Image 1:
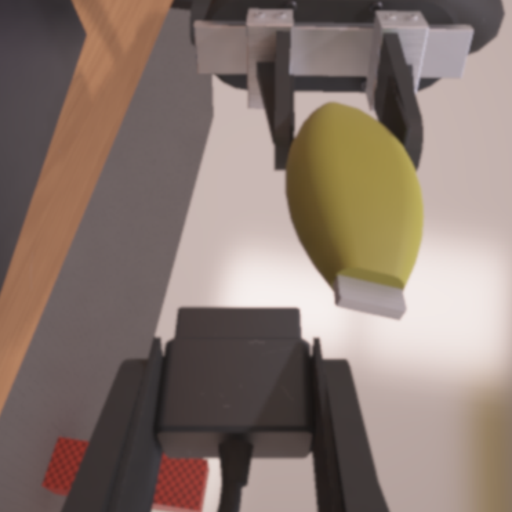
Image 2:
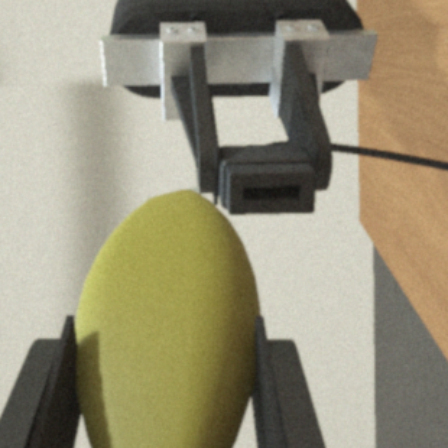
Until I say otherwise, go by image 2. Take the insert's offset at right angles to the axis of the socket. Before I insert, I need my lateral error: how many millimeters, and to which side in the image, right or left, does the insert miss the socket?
26.2 mm, left

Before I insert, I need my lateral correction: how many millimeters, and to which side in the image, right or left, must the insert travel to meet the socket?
26.2 mm, right

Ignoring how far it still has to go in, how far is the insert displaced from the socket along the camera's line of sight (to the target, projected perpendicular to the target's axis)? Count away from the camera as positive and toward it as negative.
-7.2 mm

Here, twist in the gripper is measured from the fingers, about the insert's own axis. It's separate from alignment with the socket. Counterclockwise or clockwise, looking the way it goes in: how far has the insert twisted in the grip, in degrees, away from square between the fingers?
counterclockwise, 15.6 degrees

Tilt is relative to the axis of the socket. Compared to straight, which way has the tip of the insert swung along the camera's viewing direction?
Toward the camera

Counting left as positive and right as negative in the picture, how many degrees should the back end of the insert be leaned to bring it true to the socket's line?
-4.4°

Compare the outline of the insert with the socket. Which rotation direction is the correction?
Clockwise

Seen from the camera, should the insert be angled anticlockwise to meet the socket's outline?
No

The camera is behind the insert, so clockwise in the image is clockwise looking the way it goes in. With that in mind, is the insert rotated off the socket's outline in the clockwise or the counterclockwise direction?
It's rotated off in the counterclockwise direction.
